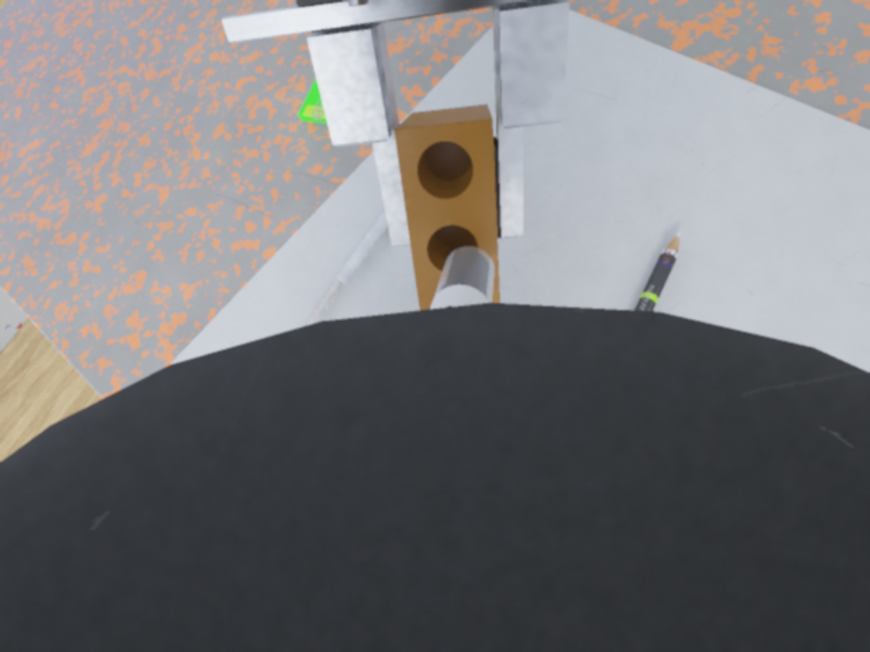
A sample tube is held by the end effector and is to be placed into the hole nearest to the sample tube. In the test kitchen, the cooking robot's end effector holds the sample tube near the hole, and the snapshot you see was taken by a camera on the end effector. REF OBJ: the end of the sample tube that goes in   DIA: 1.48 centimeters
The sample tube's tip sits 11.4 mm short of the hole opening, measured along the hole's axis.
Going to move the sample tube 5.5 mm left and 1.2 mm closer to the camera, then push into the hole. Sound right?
No. Swing the sample tube's back end 4 degrees right, pivoting on its tip. Then make that move, and slide it straight in.
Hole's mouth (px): (452,250)
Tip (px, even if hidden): (469,268)
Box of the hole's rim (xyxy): [427, 225, 478, 273]
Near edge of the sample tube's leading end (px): (470,247)
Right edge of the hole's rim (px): (478,251)
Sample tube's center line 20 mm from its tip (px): (463,298)
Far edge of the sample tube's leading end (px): (468,288)
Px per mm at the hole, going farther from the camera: 3.0
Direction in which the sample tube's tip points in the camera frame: [0.14, -0.51, 0.85]
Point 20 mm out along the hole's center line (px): (450,275)
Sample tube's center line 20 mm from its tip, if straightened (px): (469,299)
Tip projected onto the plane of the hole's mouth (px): (469,254)
